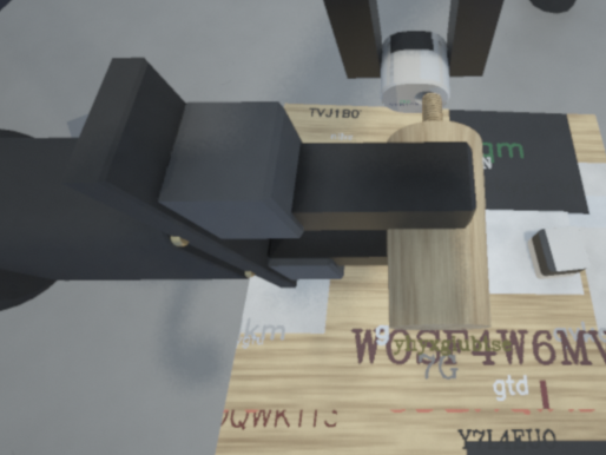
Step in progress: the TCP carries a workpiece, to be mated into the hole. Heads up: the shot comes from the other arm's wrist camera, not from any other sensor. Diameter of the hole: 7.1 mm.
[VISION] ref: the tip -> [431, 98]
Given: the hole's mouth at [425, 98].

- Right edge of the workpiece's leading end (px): [441, 98]
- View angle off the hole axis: 56°
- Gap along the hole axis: 3 mm
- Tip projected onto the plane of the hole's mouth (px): [431, 91]
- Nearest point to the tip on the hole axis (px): [426, 105]
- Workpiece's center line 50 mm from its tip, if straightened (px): [437, 271]

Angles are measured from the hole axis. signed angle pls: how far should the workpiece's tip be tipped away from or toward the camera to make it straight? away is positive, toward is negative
-4°

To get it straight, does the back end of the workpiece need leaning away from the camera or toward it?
Away from the camera

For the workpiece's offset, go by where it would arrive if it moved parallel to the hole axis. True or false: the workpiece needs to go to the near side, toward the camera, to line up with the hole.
False

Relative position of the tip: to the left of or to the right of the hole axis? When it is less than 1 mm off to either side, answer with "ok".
Right
